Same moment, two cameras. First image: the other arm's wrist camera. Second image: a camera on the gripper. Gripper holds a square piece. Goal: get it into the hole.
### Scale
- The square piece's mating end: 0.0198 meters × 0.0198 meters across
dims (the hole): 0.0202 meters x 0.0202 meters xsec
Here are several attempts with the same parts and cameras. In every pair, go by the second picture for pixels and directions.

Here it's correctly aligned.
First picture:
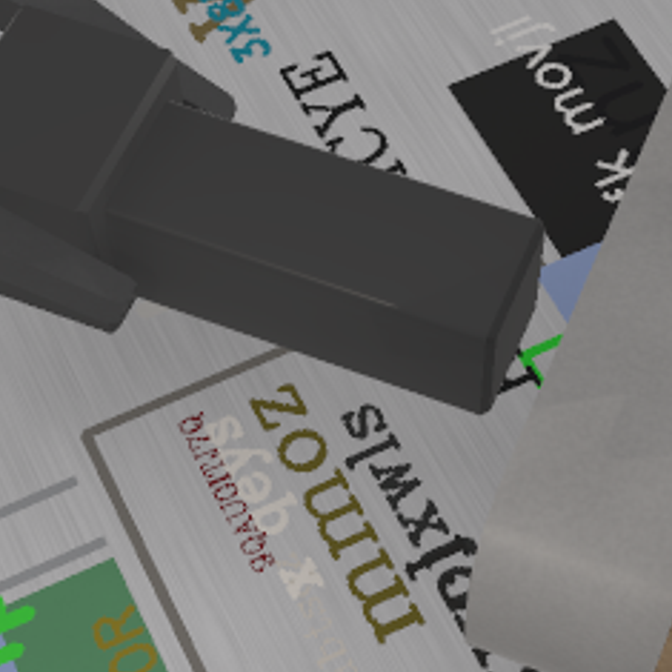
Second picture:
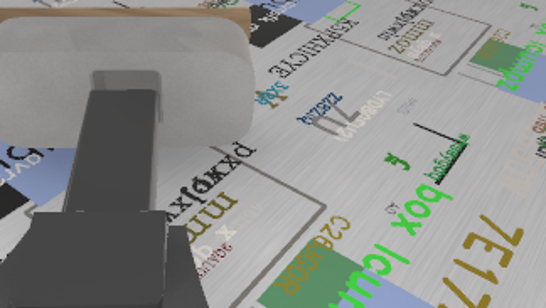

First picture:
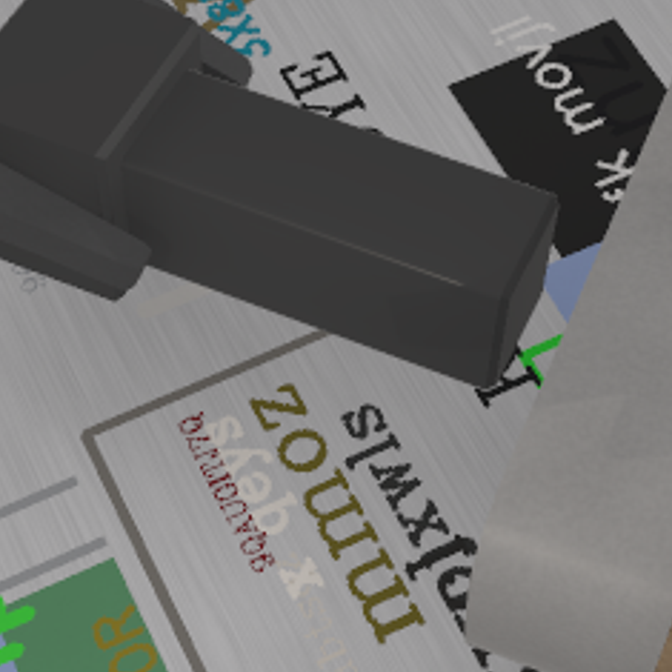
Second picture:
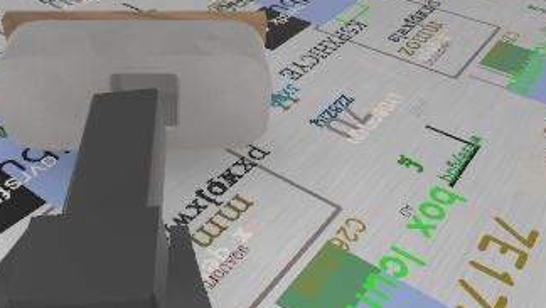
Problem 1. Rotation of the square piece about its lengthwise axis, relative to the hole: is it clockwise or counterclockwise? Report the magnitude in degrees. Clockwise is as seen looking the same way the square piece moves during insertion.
6.8° counterclockwise

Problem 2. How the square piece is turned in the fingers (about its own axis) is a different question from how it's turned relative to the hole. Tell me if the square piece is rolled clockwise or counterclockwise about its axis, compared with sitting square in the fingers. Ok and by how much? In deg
6.8° counterclockwise

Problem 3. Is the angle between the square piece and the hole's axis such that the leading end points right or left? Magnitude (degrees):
1.3° right
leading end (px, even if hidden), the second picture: [131, 116]
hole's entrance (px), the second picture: [145, 102]

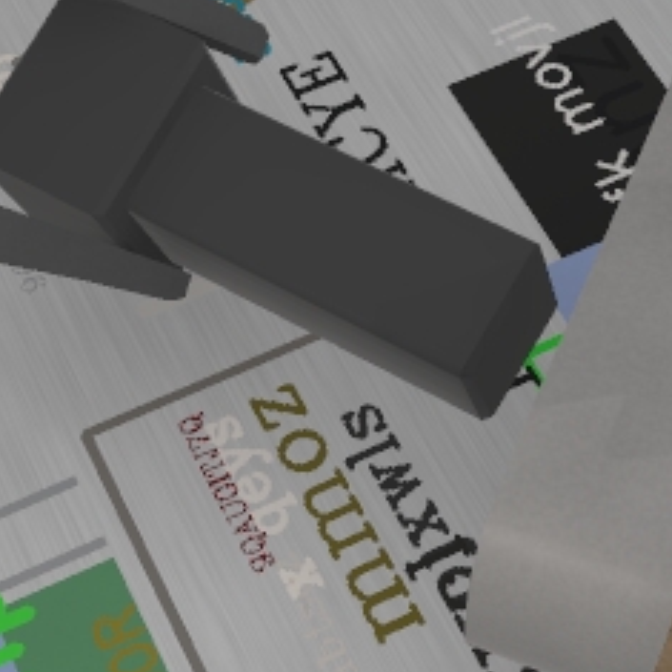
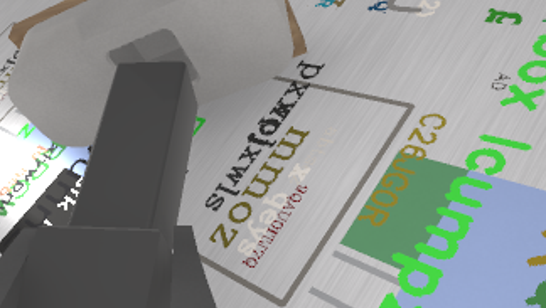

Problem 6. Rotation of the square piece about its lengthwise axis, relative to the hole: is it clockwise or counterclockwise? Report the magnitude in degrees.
15.9° clockwise

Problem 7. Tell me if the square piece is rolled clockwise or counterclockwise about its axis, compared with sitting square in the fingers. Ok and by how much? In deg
11.6° counterclockwise

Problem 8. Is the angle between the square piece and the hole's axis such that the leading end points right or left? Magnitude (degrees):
7.1° right
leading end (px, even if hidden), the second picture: [159, 84]
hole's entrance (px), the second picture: [153, 68]

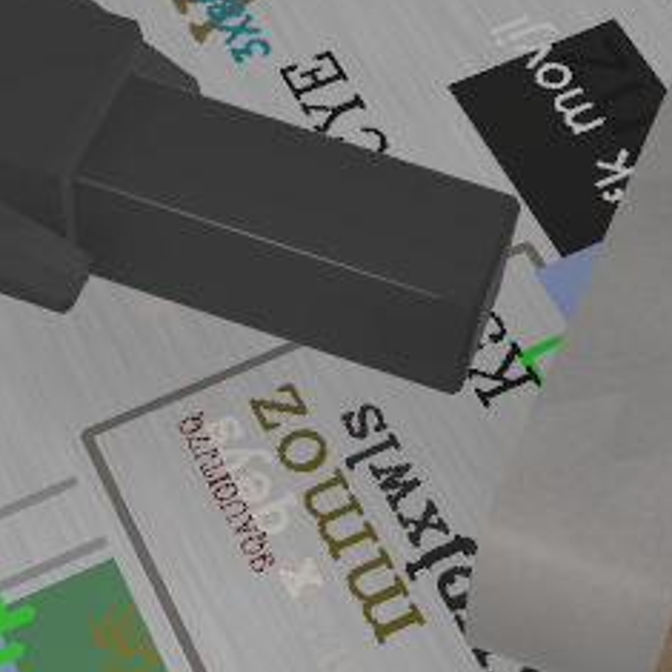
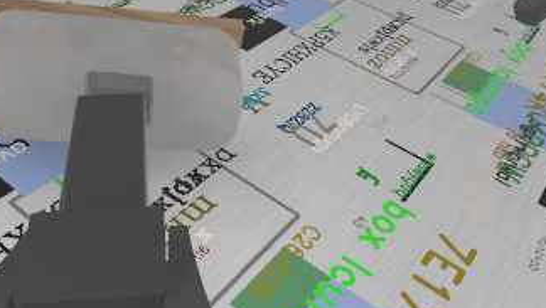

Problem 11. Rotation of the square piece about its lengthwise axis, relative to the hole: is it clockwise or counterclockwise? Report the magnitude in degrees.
5.6° counterclockwise

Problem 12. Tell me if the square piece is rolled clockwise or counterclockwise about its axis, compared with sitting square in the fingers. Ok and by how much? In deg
0.1° counterclockwise

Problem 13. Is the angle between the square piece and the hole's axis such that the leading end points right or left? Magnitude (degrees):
2.8° left
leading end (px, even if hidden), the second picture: [113, 120]
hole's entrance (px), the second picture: [119, 101]

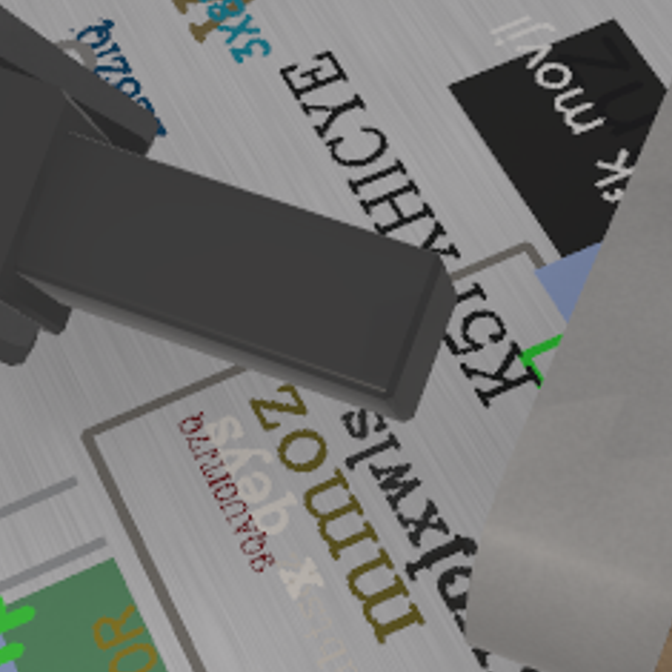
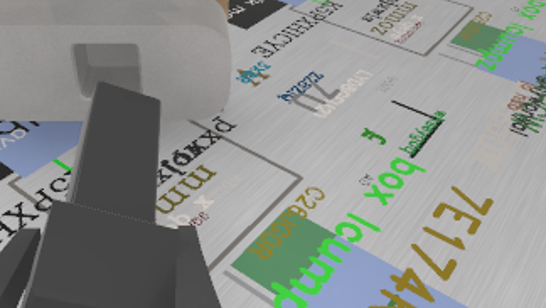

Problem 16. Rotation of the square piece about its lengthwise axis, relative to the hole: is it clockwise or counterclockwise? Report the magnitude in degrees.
21.6° clockwise

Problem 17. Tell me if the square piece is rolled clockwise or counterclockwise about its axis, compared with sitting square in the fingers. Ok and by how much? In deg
21.6° clockwise

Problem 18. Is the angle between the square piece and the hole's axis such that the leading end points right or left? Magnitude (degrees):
0.0°
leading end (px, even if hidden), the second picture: [121, 113]
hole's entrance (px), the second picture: [107, 72]

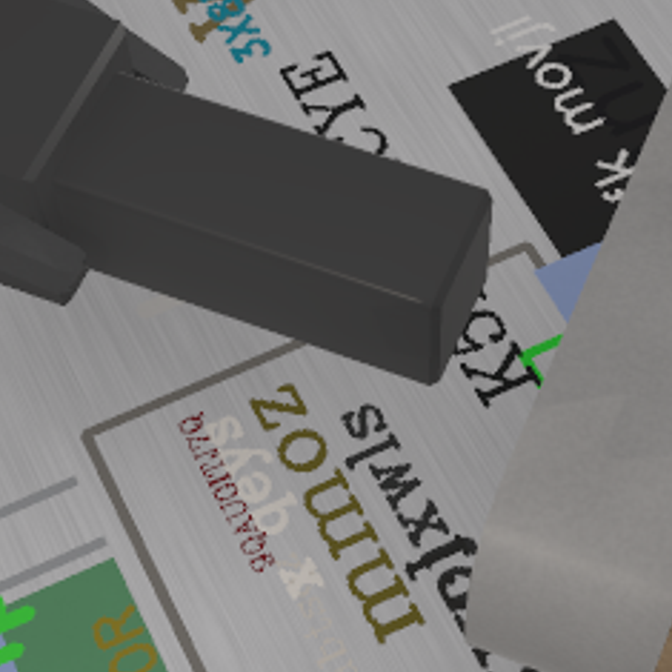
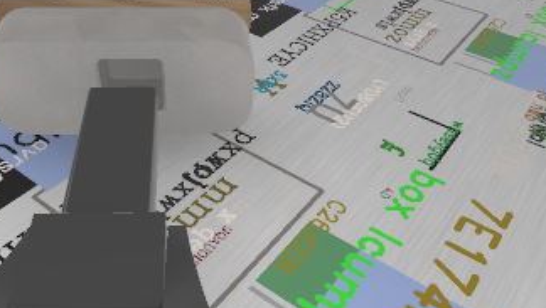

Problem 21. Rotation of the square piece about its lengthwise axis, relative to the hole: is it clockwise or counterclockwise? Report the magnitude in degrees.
0.0°

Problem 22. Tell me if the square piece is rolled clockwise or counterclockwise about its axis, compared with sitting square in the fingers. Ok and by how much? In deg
0.0°

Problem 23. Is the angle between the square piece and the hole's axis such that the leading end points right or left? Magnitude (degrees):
0.0°
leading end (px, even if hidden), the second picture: [125, 112]
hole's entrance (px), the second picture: [131, 87]
